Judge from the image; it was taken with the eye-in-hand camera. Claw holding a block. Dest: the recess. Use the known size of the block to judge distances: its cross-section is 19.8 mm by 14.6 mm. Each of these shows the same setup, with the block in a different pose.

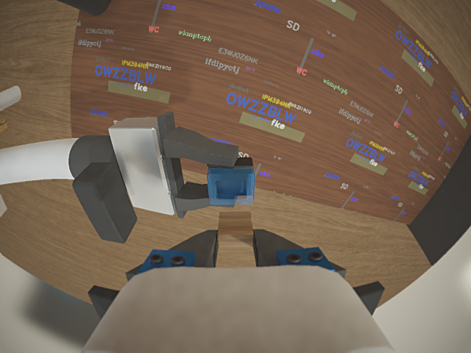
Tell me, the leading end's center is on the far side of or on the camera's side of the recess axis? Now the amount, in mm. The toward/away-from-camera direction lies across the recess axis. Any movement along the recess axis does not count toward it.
12 mm to the far side
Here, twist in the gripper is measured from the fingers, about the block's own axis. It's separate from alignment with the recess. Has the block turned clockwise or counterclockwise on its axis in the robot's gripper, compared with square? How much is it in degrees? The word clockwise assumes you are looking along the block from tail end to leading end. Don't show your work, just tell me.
0 degrees
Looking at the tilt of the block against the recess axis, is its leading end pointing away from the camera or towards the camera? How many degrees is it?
9 degrees away
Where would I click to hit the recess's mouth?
[231, 190]

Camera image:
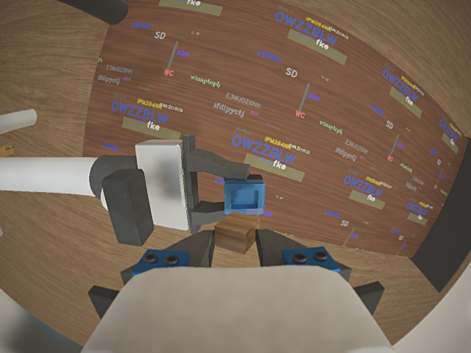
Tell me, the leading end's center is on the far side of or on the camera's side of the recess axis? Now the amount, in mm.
3 mm to the far side
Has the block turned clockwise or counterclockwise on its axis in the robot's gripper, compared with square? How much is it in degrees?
1 degree clockwise
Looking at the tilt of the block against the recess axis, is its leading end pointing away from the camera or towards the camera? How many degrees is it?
7 degrees away
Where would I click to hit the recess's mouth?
[244, 199]

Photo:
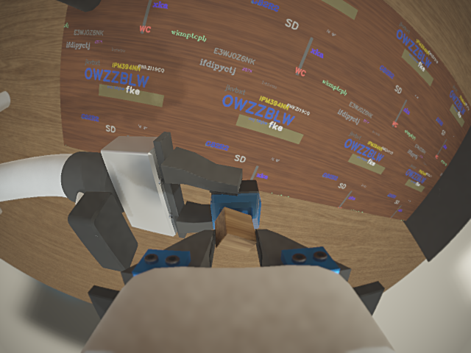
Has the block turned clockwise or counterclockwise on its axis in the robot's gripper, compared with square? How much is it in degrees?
29 degrees clockwise
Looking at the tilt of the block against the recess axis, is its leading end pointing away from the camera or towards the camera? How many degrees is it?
3 degrees away
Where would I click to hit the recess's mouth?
[236, 217]
